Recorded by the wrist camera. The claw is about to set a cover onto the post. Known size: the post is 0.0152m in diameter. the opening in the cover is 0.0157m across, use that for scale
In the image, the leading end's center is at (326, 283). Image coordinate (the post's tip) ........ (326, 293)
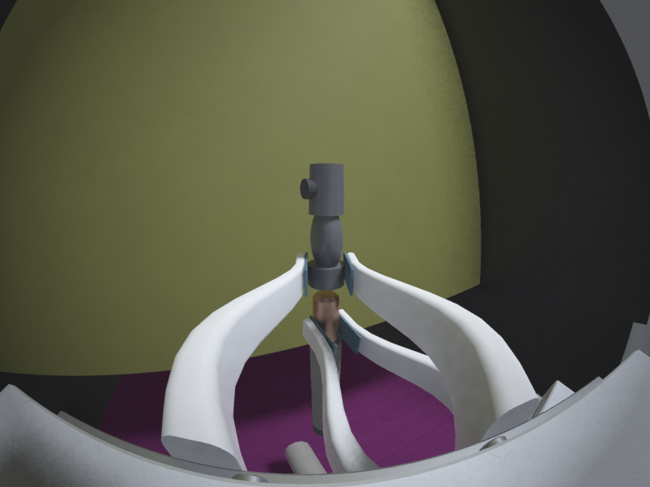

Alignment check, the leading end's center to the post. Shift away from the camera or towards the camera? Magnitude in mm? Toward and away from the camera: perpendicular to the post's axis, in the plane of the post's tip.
0.0 mm

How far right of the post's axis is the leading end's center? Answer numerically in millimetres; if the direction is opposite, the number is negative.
0.0

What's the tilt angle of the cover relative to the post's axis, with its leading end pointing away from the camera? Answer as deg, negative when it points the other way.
0

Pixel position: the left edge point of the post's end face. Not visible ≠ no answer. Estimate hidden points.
(316, 293)

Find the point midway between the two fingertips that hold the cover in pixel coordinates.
(325, 263)

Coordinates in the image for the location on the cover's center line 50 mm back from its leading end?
(326, 191)

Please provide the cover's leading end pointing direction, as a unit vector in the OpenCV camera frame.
[0.00, 0.97, 0.25]

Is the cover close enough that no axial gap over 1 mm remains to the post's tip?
no

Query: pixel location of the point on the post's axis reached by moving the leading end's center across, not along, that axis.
(326, 283)

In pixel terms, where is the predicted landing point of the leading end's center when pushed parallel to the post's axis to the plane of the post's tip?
(326, 293)

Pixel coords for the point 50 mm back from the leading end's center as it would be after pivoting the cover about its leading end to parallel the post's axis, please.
(326, 191)
